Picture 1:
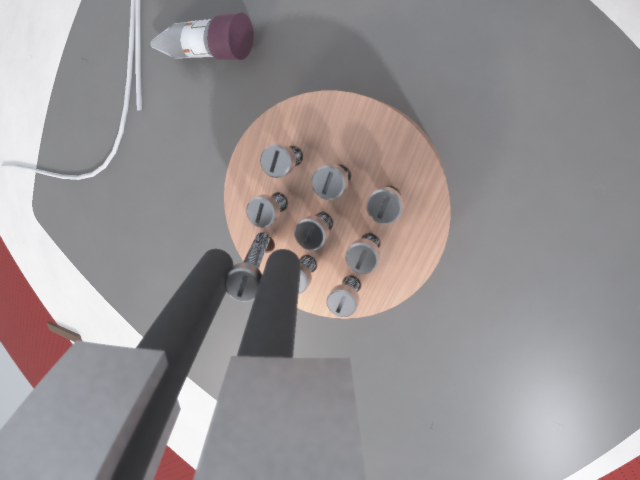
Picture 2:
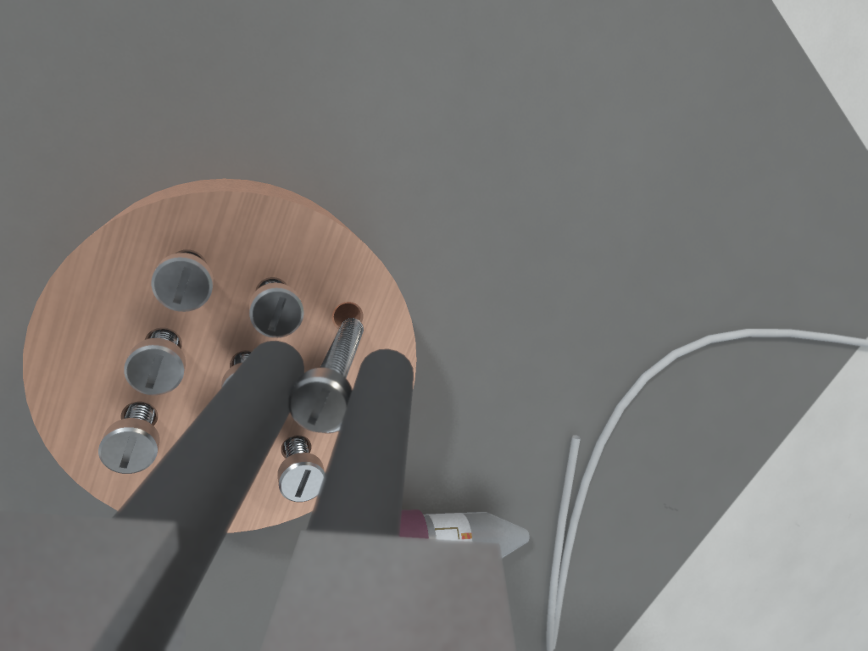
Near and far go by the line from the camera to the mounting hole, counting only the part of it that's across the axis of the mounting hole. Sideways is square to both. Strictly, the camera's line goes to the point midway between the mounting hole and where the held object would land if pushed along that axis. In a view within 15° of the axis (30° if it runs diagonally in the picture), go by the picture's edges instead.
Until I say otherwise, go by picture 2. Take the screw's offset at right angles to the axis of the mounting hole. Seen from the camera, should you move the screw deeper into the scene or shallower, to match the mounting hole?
Shallower
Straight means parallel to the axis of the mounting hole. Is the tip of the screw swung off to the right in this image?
Yes.
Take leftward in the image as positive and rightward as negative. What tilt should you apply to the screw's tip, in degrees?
16°
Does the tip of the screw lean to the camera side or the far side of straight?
It leans to the far side, by 9°.
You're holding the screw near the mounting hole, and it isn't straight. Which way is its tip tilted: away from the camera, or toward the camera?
away
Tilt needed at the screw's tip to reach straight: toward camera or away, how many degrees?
Toward, 9°
